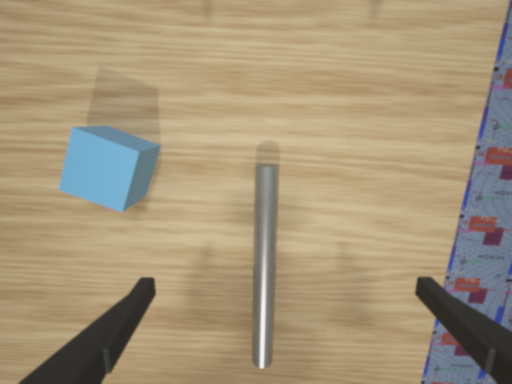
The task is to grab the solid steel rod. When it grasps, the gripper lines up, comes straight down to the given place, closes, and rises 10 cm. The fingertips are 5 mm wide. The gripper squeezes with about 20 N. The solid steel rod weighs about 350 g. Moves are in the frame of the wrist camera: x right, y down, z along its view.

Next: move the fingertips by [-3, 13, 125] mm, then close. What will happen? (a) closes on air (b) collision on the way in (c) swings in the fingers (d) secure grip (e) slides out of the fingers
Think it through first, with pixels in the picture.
Open fingertips: [206, 251] and [325, 250]
Their height above the table: 7 mm
Way in: clear.
The fingers overlap it by 11 mm from their tips.
Width at the pads: 17 mm
Once gripped, the pads press on it head-on.
Weight: about 350 g
Center of mass: [264, 271], 17 mm horizontally from the middle of where it's gripped
The pads can hold that.
Answer: d

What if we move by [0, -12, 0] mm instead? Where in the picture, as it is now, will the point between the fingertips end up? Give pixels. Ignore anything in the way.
[285, 254]

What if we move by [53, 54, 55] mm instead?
[370, 350]

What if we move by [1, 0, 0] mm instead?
[287, 285]

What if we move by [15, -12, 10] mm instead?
[318, 247]
